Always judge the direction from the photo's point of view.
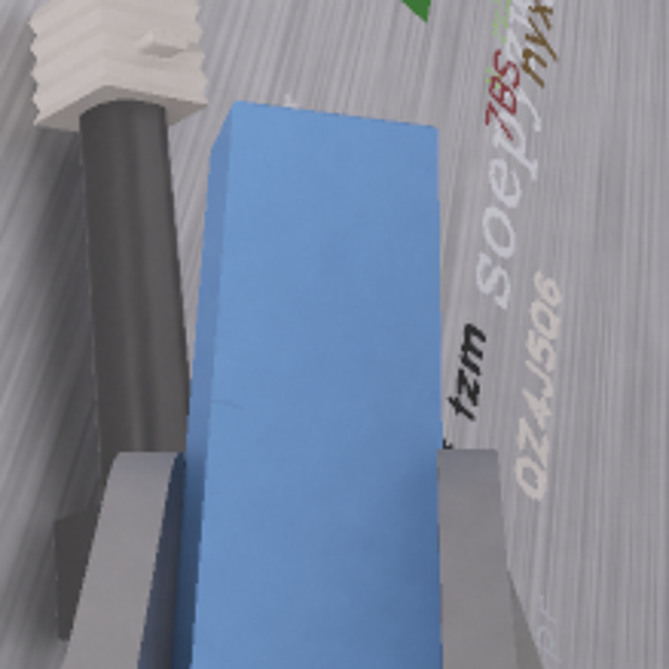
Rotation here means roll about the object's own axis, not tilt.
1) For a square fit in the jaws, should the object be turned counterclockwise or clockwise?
Counterclockwise
